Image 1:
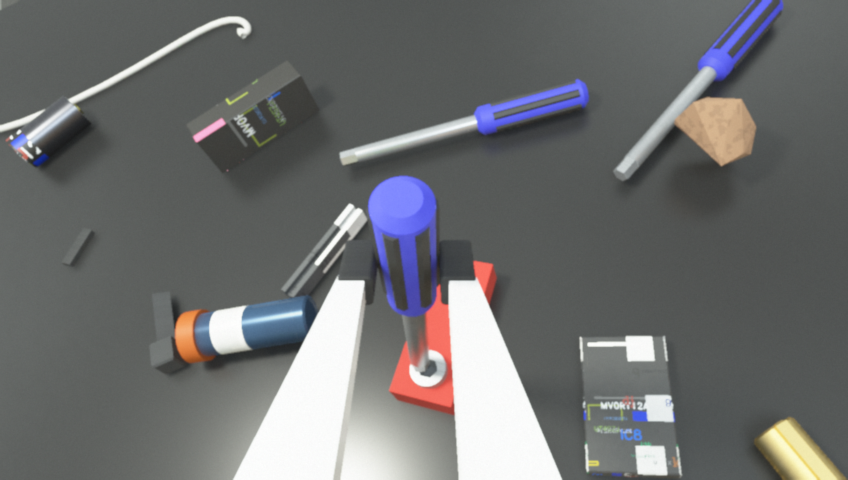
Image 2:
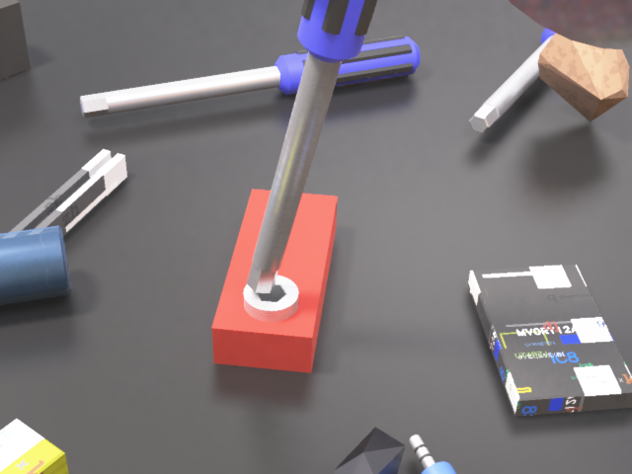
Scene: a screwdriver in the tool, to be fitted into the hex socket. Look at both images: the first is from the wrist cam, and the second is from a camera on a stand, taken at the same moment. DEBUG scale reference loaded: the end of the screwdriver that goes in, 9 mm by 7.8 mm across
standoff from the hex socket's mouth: 2.0 mm
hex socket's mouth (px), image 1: (427, 368)
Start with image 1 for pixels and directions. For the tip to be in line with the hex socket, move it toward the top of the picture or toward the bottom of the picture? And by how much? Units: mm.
down, 1.7 mm
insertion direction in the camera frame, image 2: [-0.02, 0.79, 0.61]
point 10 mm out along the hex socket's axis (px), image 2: (270, 267)
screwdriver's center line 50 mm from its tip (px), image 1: (416, 328)
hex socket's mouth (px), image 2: (271, 292)
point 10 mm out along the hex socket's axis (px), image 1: (422, 360)
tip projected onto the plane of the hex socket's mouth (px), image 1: (421, 365)
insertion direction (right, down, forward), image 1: [0.23, 0.51, 0.83]
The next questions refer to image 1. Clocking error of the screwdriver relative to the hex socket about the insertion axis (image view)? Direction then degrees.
CCW 18.1 deg
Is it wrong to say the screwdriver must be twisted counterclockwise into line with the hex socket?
Yes
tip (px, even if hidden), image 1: (420, 363)
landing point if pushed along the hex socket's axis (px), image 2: (260, 290)
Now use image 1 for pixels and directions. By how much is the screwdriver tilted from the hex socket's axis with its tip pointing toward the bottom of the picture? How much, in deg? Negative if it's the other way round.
-4.6
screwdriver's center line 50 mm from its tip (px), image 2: (296, 156)
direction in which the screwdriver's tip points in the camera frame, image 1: [0.03, 0.45, 0.89]
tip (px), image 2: (260, 285)
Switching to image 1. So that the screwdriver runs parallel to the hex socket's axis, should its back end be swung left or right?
left
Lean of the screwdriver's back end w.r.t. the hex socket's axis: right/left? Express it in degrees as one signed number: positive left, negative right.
-11.8
